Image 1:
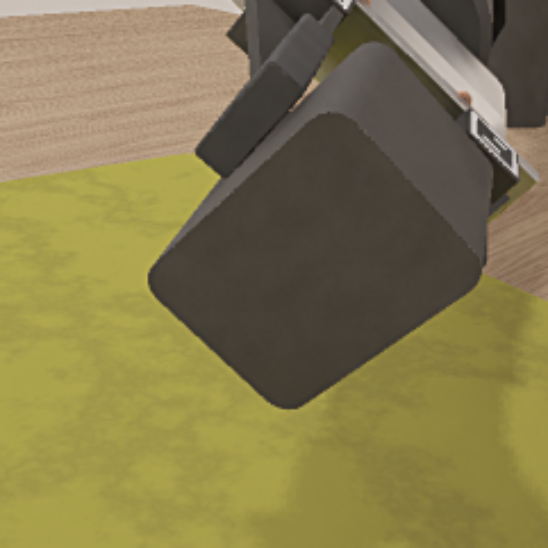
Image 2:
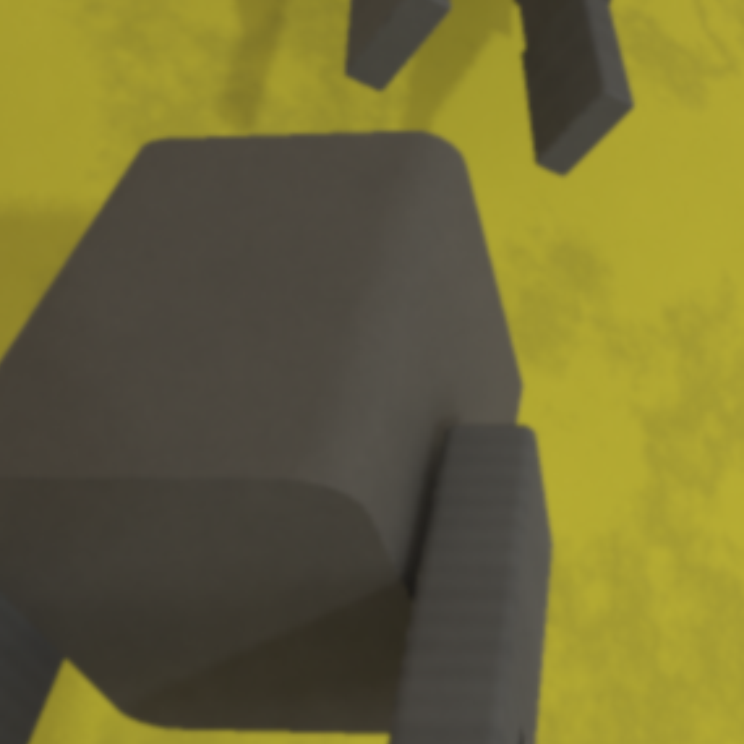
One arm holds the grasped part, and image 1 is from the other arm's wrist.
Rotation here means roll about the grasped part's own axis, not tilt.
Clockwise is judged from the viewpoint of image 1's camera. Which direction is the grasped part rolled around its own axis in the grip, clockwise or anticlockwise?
clockwise
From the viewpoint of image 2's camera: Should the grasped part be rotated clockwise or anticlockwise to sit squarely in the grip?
clockwise
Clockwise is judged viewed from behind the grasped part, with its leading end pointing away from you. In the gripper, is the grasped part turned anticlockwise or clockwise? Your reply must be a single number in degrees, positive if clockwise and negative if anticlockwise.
-4
